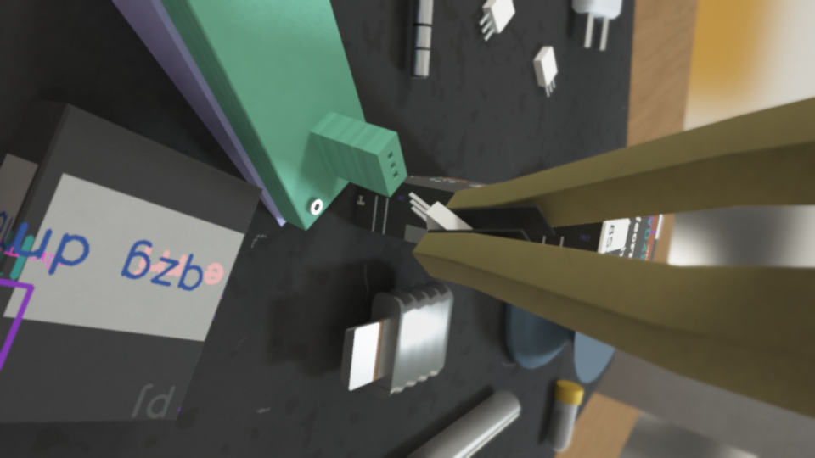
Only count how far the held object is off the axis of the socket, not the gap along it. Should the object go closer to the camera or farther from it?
Closer

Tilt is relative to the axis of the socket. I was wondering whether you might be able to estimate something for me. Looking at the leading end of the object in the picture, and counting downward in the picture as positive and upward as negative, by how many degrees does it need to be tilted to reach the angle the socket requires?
+16°

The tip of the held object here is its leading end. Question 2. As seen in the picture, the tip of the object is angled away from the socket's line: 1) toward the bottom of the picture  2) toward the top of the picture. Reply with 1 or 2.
2

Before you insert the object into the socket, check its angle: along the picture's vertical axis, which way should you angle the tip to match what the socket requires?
Down

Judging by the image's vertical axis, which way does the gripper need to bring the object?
Up
